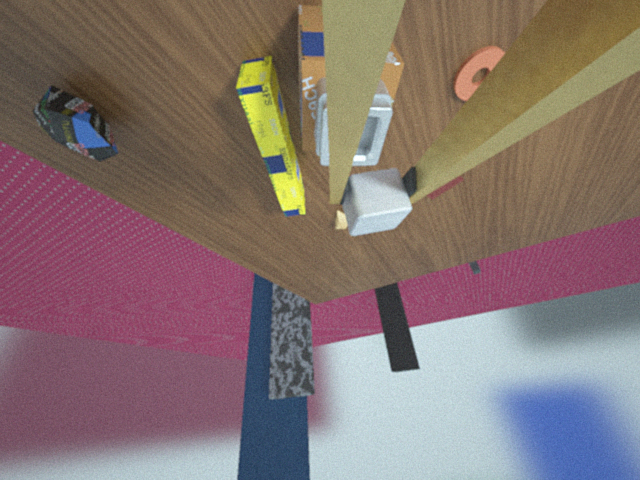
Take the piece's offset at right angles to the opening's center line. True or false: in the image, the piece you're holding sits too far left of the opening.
False
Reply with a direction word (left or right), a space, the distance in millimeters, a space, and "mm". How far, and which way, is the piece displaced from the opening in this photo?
right 1.7 mm
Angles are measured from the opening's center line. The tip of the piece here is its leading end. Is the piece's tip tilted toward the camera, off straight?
Yes.
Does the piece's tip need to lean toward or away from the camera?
It needs to lean away from the camera.
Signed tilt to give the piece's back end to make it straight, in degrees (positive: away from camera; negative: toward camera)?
-17°
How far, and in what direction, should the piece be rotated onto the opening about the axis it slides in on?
3 degrees clockwise
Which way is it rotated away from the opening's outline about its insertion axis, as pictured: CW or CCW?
CCW
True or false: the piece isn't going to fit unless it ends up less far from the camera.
False
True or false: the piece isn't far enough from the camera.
True
